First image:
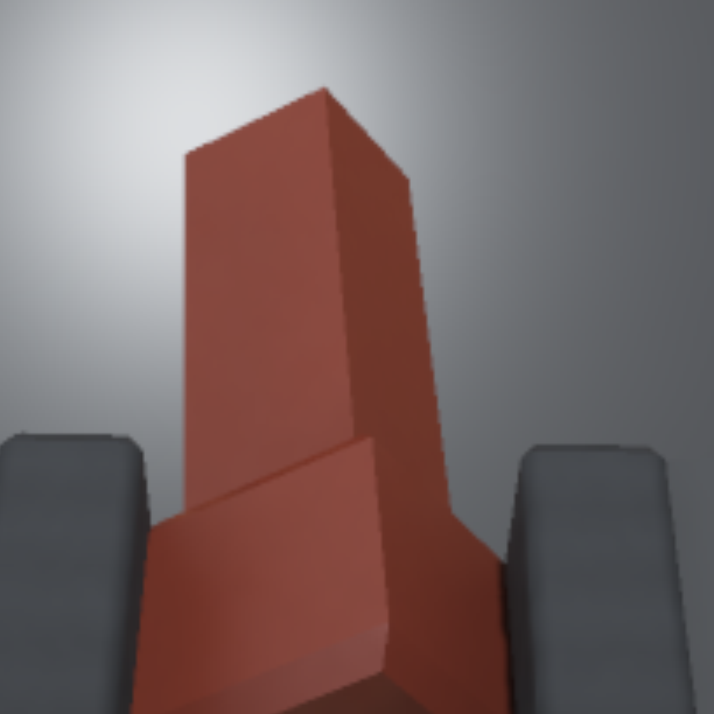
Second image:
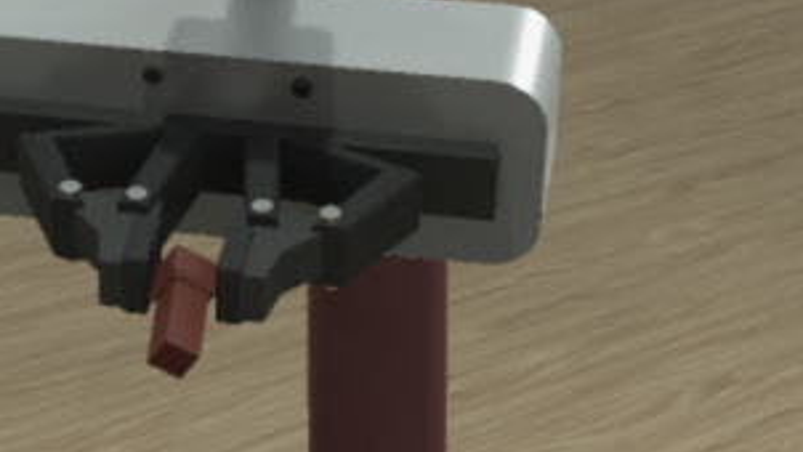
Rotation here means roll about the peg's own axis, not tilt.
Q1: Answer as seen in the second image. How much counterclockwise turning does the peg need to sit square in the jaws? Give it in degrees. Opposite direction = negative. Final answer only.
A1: 32

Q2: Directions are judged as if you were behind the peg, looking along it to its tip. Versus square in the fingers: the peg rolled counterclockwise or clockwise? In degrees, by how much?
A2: 32 degrees counterclockwise

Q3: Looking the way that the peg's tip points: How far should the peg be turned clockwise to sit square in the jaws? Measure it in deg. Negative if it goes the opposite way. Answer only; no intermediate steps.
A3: 32

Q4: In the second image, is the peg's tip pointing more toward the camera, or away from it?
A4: toward
